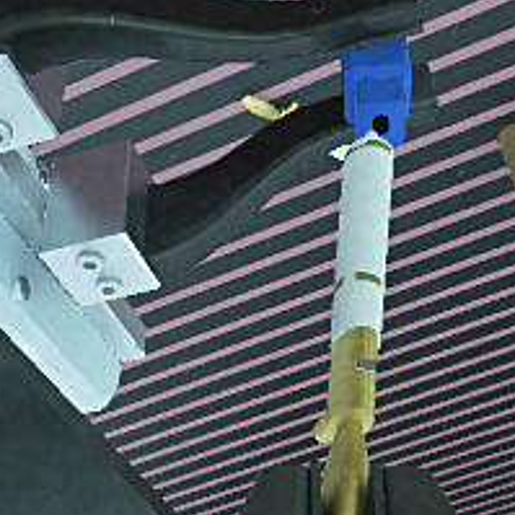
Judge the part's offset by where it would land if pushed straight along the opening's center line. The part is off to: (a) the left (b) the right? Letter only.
a
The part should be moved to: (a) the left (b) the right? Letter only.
b
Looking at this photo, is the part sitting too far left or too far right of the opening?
It's sitting too far left.
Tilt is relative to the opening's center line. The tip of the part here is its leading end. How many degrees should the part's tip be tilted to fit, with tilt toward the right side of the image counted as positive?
-7°
